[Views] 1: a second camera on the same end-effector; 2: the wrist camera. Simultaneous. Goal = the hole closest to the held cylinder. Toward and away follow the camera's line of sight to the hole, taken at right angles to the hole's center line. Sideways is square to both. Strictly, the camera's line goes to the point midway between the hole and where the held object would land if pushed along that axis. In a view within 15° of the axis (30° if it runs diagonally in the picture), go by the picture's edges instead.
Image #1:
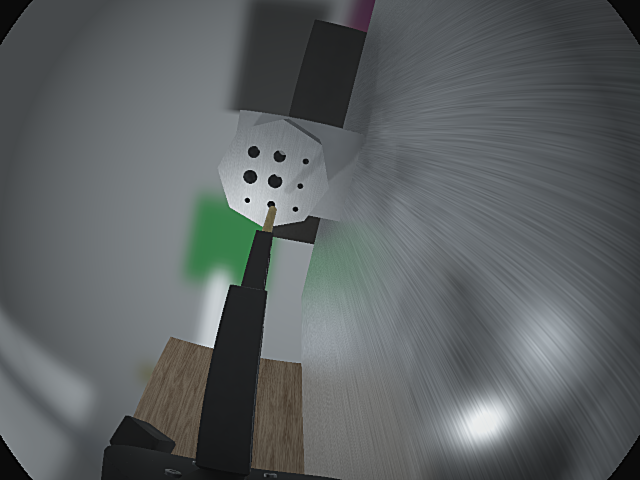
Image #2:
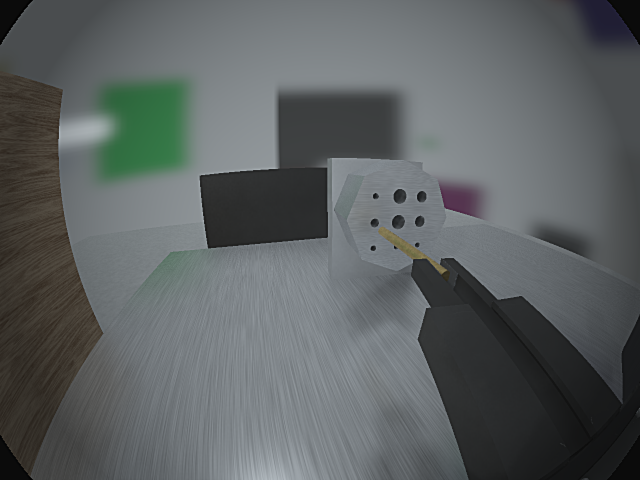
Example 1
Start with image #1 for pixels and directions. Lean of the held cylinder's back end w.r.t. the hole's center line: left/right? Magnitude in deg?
right, 1 deg
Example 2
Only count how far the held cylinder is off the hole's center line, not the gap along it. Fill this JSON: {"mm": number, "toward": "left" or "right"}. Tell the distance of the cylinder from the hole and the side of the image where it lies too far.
{"mm": 2.9, "toward": "right"}
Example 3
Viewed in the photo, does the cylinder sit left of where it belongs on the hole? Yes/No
No
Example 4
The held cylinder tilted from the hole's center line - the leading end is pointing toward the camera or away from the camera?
away
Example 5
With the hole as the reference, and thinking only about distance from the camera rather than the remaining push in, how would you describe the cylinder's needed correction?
Further from the camera
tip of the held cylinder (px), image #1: (272, 209)
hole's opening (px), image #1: (271, 204)
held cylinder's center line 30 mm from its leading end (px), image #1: (268, 225)
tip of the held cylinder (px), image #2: (382, 230)
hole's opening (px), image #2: (374, 222)
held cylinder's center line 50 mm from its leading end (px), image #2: (418, 256)
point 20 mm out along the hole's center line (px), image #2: (384, 229)
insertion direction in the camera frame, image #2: [-0.15, -0.30, 0.94]
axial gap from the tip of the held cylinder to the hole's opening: 12.9 mm
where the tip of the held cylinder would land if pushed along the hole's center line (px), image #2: (376, 226)
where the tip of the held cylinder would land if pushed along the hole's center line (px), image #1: (274, 204)
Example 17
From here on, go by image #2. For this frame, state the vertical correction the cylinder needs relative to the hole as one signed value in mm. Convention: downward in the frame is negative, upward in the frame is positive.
+3.2 mm
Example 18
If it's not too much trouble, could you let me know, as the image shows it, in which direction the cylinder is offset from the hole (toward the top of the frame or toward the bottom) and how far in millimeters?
Toward the bottom of the frame, 3.2 mm
